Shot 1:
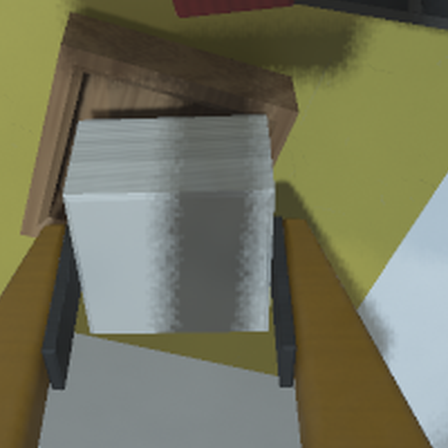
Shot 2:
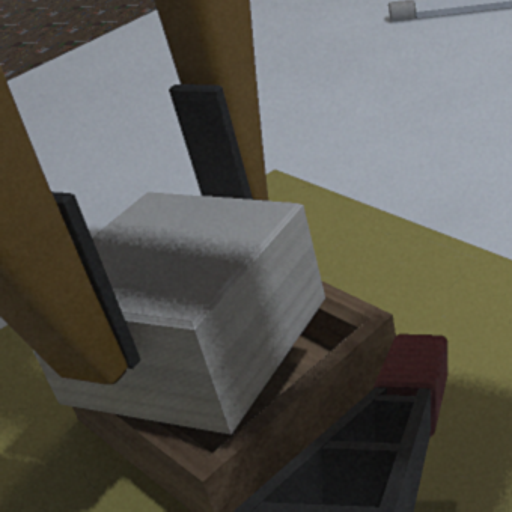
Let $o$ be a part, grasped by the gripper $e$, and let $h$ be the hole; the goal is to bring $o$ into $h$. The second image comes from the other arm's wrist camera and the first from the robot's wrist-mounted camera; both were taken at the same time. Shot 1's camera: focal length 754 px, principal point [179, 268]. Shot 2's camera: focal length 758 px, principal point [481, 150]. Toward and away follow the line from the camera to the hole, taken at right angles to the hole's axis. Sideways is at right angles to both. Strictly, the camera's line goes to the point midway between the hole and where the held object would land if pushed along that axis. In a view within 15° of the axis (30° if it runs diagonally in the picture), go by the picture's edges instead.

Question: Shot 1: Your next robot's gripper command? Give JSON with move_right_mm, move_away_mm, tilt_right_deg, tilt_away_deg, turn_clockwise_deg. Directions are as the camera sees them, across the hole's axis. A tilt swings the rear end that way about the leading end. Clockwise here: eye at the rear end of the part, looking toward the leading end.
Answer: {"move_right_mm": -5.8, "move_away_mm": -0.9, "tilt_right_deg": 1, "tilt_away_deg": -2, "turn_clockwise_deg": 20}
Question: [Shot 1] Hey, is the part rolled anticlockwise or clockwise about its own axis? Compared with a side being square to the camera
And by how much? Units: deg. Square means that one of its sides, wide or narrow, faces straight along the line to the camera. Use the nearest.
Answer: Anticlockwise, 5°
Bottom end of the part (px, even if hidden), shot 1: [177, 189]
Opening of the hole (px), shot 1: [150, 177]
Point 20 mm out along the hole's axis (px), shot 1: [145, 238]
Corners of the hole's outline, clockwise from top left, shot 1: [82, 76], [264, 127], [205, 260], [47, 222]
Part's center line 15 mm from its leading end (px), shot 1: [175, 236]
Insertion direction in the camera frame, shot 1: [0.01, -0.67, 0.74]
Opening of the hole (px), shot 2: [227, 340]
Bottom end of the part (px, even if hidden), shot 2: [202, 350]
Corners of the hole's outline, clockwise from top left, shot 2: [93, 361], [241, 262], [357, 320], [209, 445]
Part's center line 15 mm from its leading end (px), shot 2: [181, 290]
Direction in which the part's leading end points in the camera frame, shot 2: [0.09, 0.88, 0.47]
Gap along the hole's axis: 2 mm
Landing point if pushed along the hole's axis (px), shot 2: [205, 359]
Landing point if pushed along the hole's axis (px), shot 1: [177, 182]
